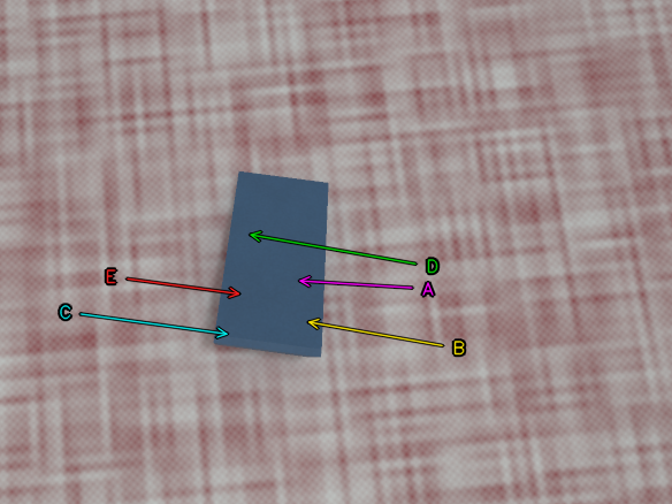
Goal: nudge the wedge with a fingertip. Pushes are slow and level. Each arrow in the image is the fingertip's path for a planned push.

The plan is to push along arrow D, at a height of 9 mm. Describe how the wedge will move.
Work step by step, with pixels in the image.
The push goes from [415, 263] to [251, 234].
In the image, it goes mostly left.
The center of mass is at [271, 282].
The push's line passes above the center of mass.
Pushing left, above the center of mass, turns it counterclockwise.
Answer: It slides, and turns counterclockwise by about 55° (seen from above).
